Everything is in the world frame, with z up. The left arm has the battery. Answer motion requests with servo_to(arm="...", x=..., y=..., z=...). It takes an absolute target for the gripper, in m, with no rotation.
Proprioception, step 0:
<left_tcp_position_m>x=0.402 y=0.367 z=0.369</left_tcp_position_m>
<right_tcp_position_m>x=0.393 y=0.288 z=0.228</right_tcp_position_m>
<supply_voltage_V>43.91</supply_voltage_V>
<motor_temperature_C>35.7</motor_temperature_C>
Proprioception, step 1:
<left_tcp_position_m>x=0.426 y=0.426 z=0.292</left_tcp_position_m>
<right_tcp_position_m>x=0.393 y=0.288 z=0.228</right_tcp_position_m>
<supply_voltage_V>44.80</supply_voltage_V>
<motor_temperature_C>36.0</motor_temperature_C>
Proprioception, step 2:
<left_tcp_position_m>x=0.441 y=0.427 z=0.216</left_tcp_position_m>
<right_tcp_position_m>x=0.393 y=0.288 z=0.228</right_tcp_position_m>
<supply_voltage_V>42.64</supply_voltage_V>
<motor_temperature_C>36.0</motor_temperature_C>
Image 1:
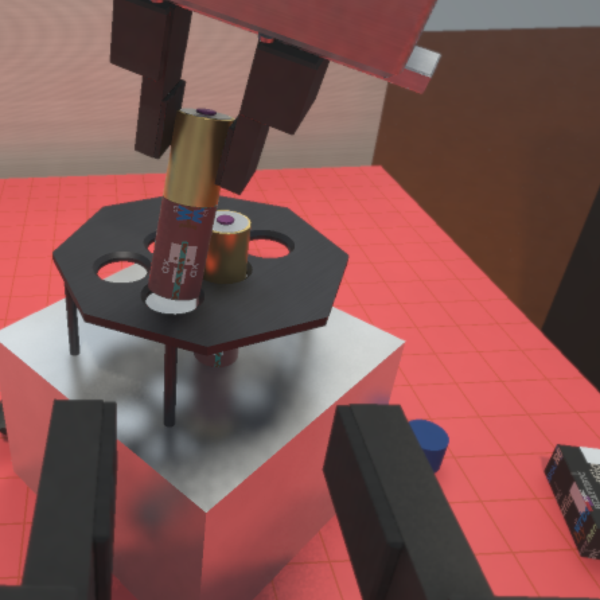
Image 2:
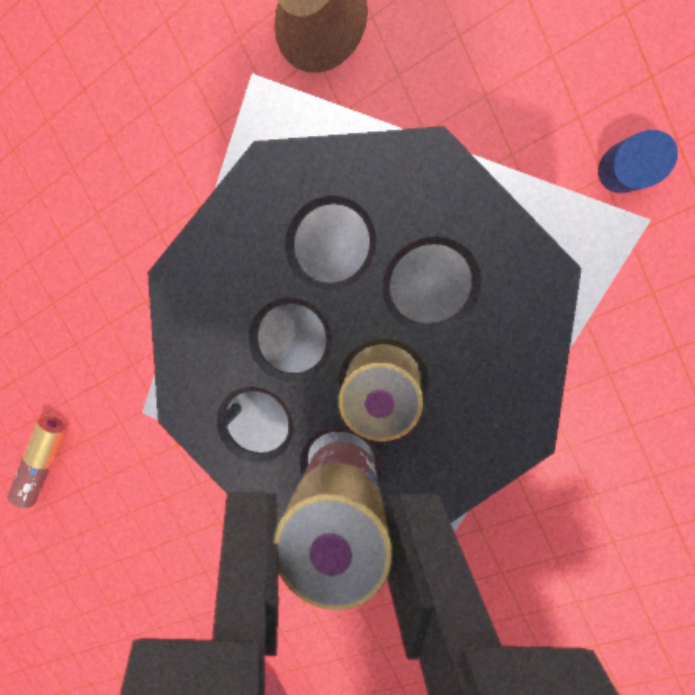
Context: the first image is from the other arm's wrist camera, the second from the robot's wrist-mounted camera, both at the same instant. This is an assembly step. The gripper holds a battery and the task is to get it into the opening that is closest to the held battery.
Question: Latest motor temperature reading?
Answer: 36.0 C
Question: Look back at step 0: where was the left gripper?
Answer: x=0.402 y=0.367 z=0.369
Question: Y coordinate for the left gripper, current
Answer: 0.427 m
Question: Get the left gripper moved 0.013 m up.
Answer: servo_to(arm="left", x=0.441, y=0.427, z=0.229)
